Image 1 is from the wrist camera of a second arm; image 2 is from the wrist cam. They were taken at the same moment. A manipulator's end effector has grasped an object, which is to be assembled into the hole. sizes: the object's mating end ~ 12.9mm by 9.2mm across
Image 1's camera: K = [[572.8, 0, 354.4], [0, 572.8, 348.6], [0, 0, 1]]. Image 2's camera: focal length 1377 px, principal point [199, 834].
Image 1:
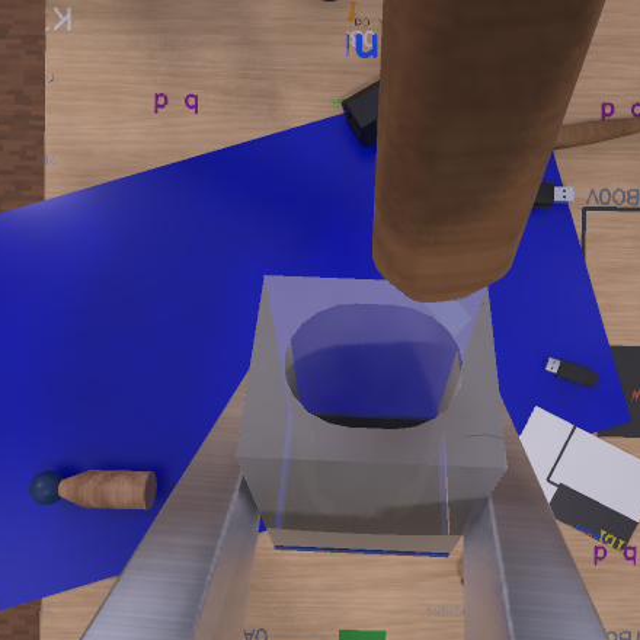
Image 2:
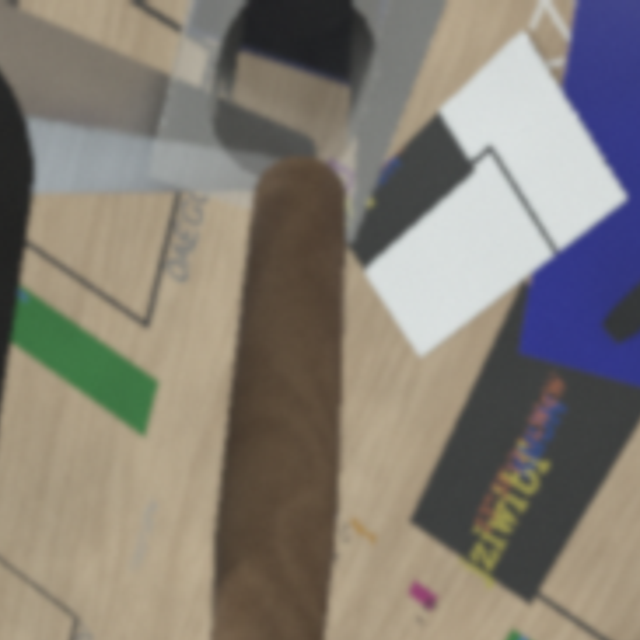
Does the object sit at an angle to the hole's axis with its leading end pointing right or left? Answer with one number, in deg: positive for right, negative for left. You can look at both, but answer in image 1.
1
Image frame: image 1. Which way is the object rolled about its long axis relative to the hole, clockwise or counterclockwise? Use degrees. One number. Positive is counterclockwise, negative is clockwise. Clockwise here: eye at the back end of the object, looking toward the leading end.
10
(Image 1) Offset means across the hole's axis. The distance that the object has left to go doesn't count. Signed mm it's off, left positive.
-5.1 mm
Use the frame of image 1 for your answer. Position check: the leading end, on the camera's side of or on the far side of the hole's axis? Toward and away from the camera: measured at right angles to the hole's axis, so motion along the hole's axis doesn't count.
far side
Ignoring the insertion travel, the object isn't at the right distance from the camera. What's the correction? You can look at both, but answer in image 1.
Bring it closer to the camera.
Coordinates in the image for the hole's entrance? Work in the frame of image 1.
[373, 362]
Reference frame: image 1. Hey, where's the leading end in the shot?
[437, 278]
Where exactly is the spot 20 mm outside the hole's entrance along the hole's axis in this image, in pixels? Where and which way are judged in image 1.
[384, 234]
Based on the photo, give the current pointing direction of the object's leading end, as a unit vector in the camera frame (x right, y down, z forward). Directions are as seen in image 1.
[0.00, 0.54, 0.84]
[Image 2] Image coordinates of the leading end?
[298, 201]
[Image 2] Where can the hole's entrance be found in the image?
[291, 87]
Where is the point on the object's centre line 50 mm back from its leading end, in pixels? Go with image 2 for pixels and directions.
[275, 518]
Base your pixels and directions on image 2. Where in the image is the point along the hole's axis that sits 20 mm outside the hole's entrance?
[281, 184]
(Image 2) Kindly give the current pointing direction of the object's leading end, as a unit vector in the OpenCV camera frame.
[0.08, -0.78, 0.62]
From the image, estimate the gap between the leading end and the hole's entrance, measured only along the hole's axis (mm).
10.9 mm
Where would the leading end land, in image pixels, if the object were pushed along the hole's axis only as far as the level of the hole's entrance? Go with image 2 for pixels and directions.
[302, 149]
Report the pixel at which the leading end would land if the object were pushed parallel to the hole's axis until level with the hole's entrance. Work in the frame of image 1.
[423, 340]
